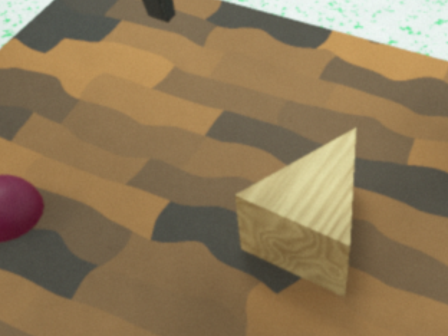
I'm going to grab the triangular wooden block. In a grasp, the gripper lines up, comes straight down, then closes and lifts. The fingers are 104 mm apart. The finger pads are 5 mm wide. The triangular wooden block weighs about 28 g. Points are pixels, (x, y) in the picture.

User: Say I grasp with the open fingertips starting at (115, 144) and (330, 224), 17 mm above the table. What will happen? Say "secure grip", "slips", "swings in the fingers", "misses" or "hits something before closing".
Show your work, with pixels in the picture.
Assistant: Way in: a finger hits the triangular wooden block at (337, 193).
Answer: hits something before closing
